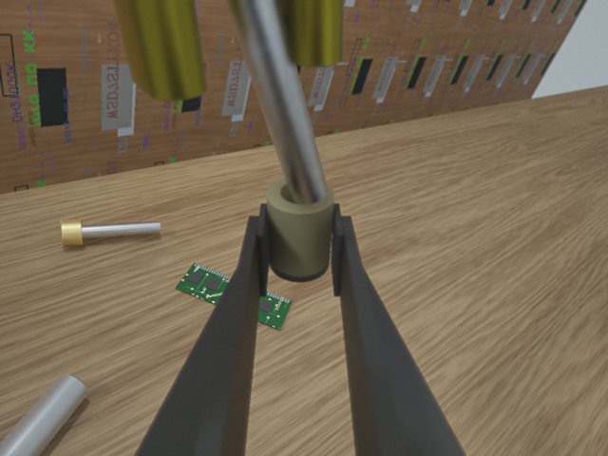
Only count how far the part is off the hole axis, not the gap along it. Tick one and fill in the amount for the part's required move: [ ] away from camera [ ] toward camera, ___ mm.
Away from camera, 3 mm
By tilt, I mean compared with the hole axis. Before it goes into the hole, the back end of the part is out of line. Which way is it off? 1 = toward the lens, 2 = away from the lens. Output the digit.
1
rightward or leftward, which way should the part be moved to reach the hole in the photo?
leftward
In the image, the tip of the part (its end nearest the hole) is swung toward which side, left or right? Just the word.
right
